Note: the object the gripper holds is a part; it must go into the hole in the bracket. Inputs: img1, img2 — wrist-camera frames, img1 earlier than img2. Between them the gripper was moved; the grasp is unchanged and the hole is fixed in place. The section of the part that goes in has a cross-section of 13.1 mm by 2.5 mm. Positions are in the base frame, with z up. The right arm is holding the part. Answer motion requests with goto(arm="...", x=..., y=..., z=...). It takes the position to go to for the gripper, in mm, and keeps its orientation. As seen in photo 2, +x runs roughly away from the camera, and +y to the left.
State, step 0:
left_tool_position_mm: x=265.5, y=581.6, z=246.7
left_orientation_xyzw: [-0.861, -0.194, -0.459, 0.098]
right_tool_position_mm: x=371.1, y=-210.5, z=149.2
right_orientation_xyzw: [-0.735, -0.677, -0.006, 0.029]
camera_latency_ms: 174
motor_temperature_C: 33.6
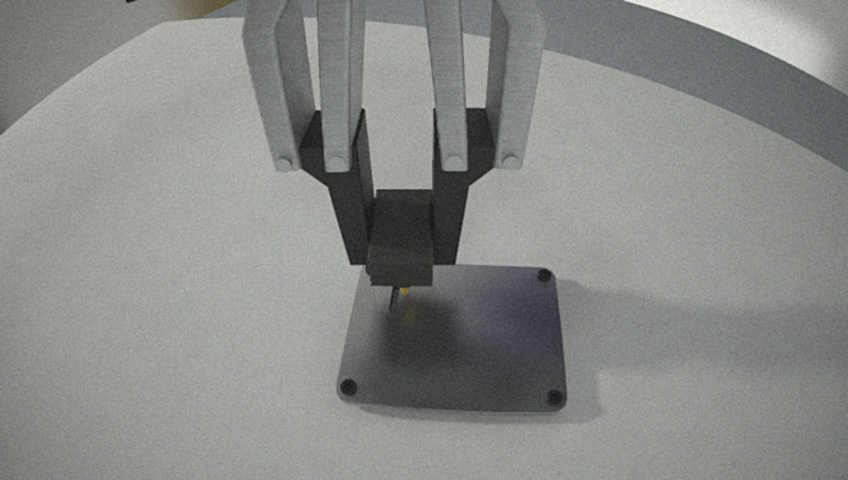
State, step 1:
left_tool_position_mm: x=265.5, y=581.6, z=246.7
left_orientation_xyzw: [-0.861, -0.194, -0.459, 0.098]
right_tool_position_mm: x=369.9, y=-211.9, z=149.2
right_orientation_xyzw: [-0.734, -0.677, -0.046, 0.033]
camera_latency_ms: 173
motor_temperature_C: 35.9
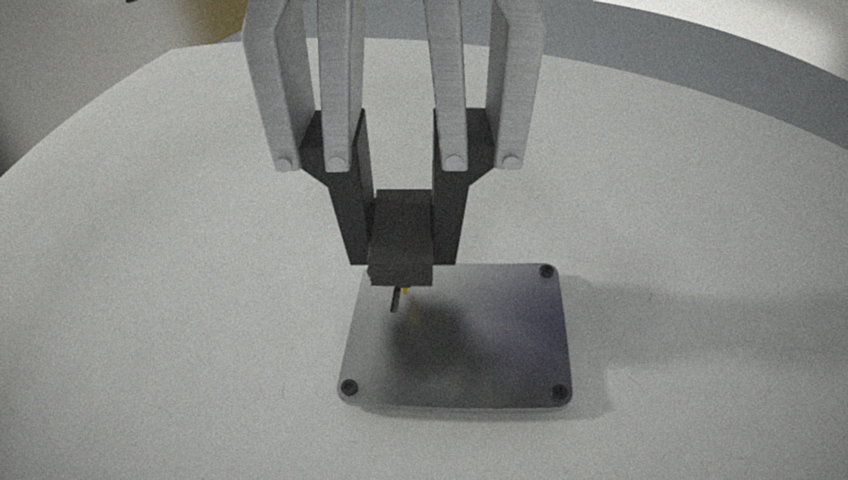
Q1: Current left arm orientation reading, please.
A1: [-0.861, -0.194, -0.459, 0.098]

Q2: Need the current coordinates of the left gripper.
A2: x=265.5, y=581.6, z=246.7

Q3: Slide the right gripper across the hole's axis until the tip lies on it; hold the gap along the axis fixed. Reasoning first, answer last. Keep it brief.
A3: Now at x=369.9, y=-211.9, z=149.2
Move by x=-2.1, y=5.3, z=0.0
x: 369.9 - 2.1 = 367.8
y: -211.9 + 5.3 = -206.6
z: 149.2 + 0.0 = 149.2
So: goto(arm="right", x=367.8, y=-206.6, z=149.2)
